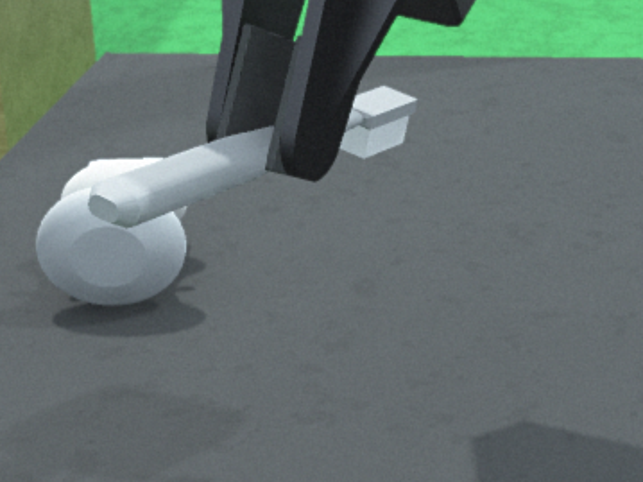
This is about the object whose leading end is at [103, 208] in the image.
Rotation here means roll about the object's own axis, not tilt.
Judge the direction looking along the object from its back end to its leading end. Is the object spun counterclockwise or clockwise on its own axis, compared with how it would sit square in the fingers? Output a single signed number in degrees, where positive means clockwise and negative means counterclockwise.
-9
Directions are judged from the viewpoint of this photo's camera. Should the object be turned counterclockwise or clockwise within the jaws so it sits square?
Counterclockwise
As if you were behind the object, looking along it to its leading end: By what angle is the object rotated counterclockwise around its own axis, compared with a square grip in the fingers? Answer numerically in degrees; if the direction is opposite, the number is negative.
9
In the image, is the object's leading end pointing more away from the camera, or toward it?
Toward
